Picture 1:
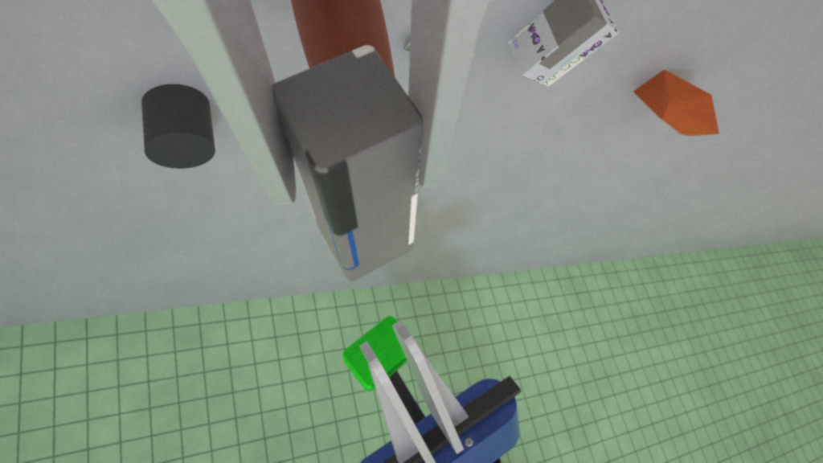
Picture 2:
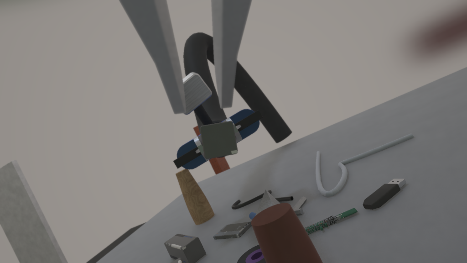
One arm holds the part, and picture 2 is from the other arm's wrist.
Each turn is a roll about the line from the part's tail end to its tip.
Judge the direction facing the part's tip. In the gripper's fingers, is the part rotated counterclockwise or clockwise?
Clockwise
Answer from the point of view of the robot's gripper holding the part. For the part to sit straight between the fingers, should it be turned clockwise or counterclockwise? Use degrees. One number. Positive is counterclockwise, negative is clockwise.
-21
